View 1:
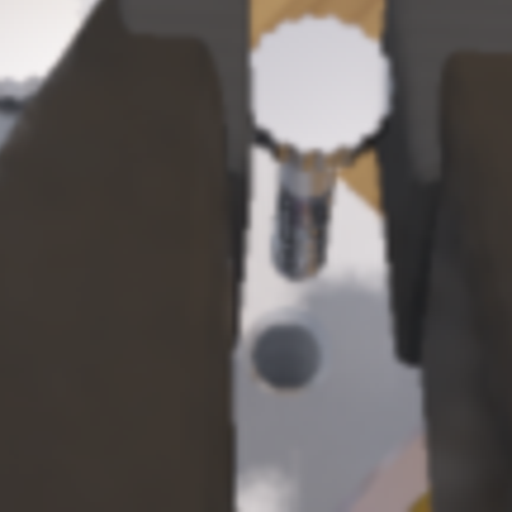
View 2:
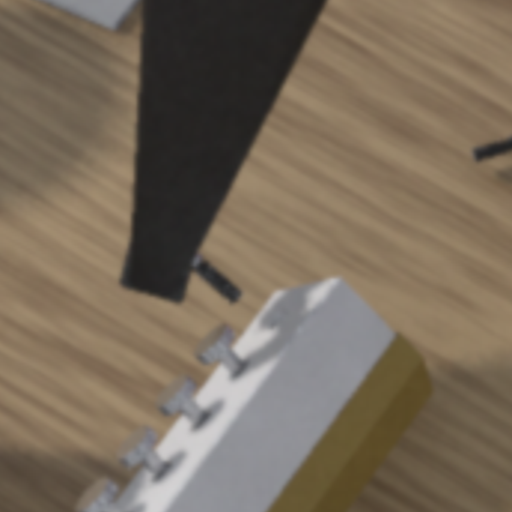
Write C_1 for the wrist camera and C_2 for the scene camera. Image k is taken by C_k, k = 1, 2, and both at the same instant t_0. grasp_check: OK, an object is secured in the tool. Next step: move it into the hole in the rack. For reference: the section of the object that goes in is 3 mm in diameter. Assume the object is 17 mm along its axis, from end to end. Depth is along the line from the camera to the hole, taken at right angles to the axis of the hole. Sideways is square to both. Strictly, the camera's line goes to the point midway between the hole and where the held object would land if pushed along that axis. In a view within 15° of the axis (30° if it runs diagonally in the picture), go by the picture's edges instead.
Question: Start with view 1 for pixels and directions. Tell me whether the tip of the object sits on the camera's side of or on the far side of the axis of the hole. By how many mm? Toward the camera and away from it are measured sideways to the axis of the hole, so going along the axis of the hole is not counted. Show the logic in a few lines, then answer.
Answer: View 1: tip at x=297, y=256, hole at x=287, y=351
View 2: tip at x=237, y=298, hole at x=276, y=319
Let g be the gap along the axis, d the offset away from view 1's camera, and s the offset to the right in view 1
s ≈ -0.4 mm
In view 1 it looks 4.6 mm out along the axis: 0.38 g + 0.92 d = 4.6
In view 2 it looks 6.6 mm out along the axis: 0.96 g + 0.15 d + 0.24 s = 6.6
Solving: g = 6.6 mm, d = 2.3 mm
Answer: 2.3 mm to the far side
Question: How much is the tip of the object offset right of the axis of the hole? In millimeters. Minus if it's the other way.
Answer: -0.4
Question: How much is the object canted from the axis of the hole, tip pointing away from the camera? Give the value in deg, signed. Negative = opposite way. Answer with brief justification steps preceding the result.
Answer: Tip at x=297, y=256
10 mm back along its center line: x=309, y=158
If it were straight, that would be at x=315, y=169
The difference has a component of 10.1 px away from the camera
At about 19.21 px/mm, that's 10.1 / 19.21 = 0.5 mm
Its tail end leans asin(0.5 / 10) = 3° that way, so its tip points towards the camera
Answer: -3
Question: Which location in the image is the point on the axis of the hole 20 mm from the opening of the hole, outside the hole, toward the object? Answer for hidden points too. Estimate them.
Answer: x=321, y=182
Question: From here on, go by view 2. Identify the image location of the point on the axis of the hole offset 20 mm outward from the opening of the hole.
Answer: x=187, y=229
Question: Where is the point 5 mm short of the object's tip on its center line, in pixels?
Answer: x=213, y=277
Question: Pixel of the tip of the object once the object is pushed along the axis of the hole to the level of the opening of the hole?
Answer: x=266, y=327
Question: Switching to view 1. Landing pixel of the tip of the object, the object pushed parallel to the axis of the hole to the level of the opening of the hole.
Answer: x=287, y=309
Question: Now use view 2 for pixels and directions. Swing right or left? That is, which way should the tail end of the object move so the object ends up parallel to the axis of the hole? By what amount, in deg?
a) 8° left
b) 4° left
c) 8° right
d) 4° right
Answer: d
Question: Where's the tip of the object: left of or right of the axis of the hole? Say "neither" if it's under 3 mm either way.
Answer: neither
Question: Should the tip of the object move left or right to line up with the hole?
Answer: Right
